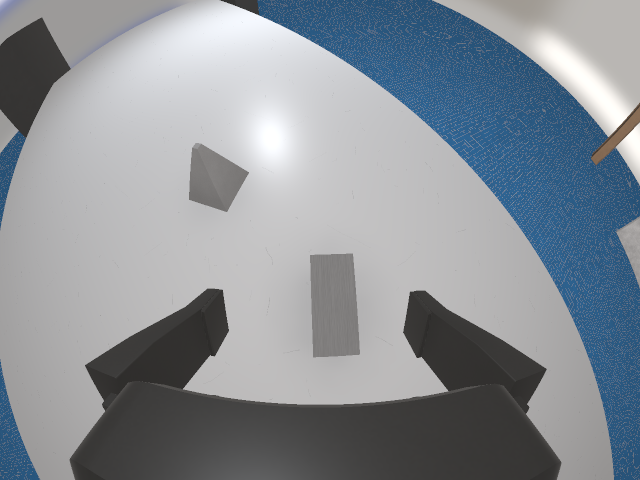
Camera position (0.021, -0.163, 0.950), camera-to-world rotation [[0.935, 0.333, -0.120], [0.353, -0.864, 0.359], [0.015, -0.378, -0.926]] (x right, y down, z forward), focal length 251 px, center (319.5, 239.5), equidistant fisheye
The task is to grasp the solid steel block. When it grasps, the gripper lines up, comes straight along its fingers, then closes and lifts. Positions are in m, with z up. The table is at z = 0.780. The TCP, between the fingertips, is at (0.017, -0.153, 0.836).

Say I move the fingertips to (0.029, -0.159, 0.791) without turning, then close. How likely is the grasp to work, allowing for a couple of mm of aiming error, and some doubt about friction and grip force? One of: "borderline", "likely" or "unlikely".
likely

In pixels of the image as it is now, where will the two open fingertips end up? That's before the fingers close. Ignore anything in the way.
(263, 334) and (396, 333)

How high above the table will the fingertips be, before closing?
0.011 m
